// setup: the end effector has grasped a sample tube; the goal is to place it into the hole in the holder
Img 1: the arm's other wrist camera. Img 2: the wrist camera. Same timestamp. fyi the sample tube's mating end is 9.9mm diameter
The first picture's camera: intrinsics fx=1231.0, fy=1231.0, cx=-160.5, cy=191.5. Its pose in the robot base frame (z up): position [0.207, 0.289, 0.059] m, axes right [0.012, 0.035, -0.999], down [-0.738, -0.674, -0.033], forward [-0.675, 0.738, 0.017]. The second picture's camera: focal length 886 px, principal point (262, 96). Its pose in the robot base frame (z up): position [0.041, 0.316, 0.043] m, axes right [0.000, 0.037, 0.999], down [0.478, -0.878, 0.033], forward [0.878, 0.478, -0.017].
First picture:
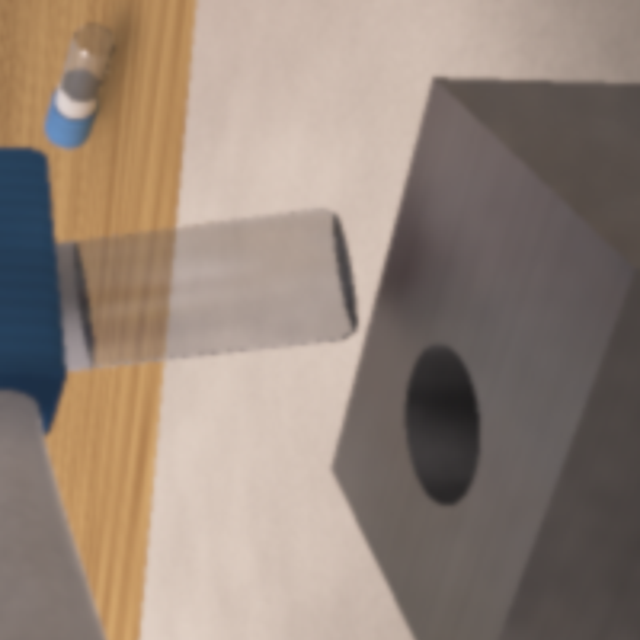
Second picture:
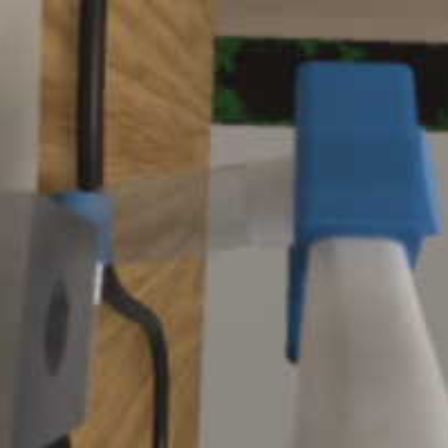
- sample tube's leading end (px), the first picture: (345, 272)
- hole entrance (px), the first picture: (440, 423)
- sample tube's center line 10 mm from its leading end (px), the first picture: (204, 289)
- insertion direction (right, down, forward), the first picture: [1.00, 0.03, -0.02]
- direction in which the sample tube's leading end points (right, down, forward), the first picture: [0.95, -0.15, -0.26]
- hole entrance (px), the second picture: (57, 326)
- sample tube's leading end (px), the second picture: (103, 226)
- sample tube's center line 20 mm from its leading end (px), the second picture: (262, 203)
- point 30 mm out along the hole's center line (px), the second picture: (325, 336)
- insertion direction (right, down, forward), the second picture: [-1.00, -0.03, 0.02]
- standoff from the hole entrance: 0.003 m
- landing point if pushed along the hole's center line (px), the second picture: (75, 225)
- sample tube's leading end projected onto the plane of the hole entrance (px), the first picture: (391, 273)
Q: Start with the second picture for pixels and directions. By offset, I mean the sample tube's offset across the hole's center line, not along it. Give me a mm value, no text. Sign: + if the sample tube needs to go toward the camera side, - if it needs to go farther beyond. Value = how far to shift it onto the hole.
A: 5
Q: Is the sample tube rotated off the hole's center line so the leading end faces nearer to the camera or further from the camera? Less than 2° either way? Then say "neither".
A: further
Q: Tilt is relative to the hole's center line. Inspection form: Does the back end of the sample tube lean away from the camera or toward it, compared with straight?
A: The back end leans 16° toward the camera.
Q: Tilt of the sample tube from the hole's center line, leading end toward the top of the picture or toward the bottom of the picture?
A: down
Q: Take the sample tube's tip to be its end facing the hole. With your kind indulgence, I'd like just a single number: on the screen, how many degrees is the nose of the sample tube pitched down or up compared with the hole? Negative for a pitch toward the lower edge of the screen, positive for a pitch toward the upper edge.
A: -8°
